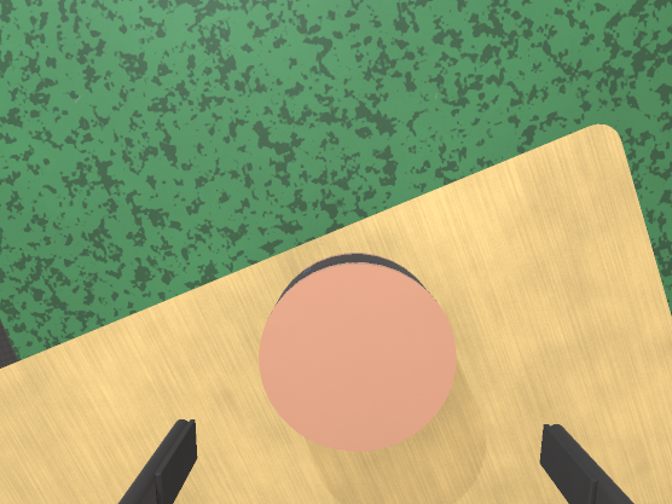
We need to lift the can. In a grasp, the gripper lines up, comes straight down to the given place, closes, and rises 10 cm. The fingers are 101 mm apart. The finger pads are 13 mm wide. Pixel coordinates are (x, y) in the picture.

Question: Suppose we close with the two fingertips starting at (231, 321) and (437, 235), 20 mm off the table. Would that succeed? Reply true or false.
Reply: false
